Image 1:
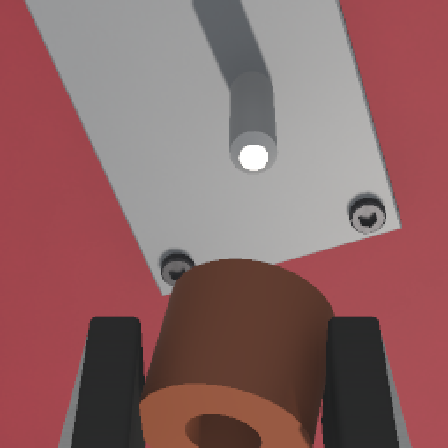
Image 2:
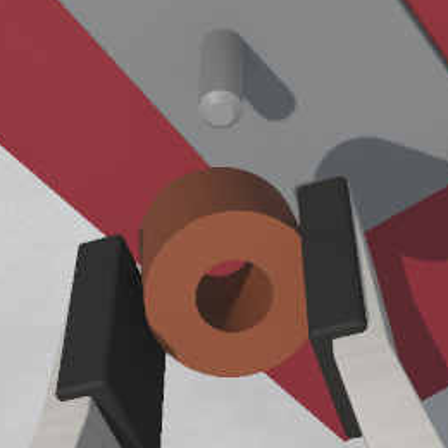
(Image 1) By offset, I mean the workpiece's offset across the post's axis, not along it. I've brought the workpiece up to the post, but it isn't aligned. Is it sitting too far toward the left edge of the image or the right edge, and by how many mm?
The left edge, 0.7 mm

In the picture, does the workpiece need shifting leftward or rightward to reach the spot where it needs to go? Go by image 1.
It needs shifting rightward.

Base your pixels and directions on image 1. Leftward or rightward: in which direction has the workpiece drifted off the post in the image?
Leftward

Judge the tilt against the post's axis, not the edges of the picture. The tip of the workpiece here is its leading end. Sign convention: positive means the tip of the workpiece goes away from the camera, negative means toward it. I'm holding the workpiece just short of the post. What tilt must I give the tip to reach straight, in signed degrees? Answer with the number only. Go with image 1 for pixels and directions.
16

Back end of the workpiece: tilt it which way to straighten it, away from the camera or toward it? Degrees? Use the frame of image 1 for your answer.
Toward the camera, 16°

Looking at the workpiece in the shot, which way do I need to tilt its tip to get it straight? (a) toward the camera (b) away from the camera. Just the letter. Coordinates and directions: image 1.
b

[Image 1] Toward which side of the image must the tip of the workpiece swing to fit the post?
Left

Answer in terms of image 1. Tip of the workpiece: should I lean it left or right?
Left.

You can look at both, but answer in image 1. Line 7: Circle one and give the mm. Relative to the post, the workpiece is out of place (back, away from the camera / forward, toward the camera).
Back, away from the camera, 2.3 mm

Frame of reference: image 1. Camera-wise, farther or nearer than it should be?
Farther
